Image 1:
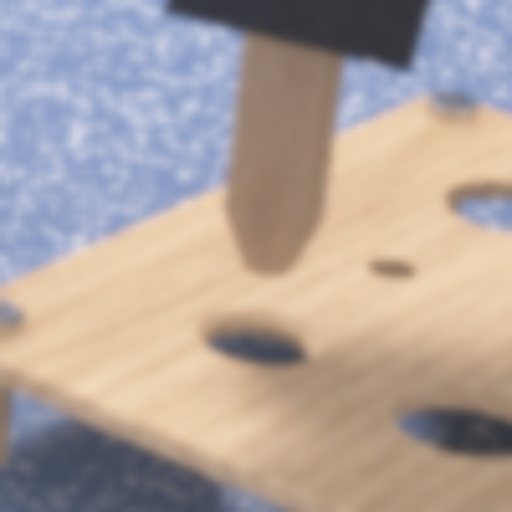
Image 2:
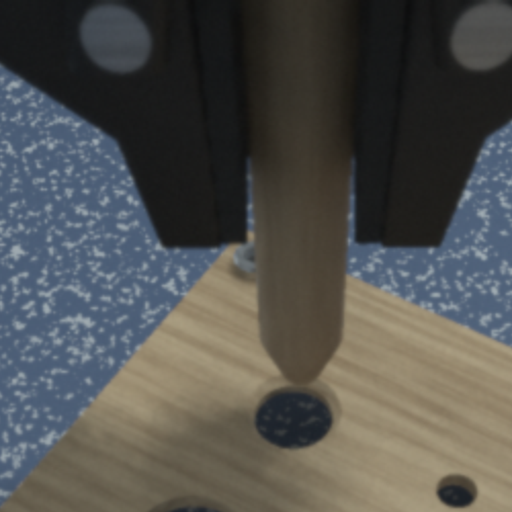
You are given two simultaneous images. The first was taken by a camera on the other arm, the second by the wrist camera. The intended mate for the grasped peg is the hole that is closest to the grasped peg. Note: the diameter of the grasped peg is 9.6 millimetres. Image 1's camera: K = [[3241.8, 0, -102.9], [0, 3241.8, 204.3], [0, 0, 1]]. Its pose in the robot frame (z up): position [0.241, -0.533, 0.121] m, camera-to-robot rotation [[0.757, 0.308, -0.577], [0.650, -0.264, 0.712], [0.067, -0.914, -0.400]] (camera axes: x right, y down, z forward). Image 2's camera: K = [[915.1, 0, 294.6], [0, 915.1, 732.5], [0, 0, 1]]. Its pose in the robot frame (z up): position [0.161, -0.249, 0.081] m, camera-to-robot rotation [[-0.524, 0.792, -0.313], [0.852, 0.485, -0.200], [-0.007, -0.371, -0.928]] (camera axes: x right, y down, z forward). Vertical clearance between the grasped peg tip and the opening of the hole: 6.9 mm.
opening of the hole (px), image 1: (259, 336)
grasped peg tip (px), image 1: (266, 266)
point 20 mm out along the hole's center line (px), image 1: (283, 144)
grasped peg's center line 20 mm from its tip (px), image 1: (291, 71)
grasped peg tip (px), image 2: (301, 370)
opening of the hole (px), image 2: (293, 411)
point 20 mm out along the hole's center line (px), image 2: (291, 280)
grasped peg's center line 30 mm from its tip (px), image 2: (300, 123)
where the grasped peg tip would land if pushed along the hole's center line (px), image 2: (301, 410)
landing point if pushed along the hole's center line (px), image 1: (258, 332)
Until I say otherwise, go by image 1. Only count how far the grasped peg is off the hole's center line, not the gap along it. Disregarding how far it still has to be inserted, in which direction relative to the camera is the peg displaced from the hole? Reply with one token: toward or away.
away
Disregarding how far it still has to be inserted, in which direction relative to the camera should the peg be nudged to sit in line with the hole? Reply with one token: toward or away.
toward
